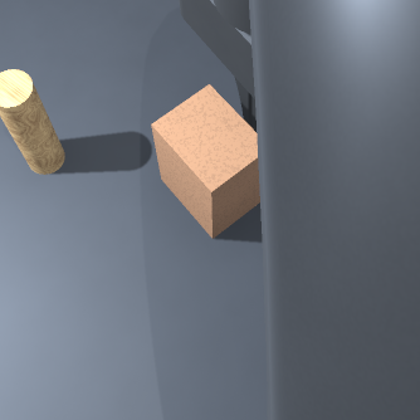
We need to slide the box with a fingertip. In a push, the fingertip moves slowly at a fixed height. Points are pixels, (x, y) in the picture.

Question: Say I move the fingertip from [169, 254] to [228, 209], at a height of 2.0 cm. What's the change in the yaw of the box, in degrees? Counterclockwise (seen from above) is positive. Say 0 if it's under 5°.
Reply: 28
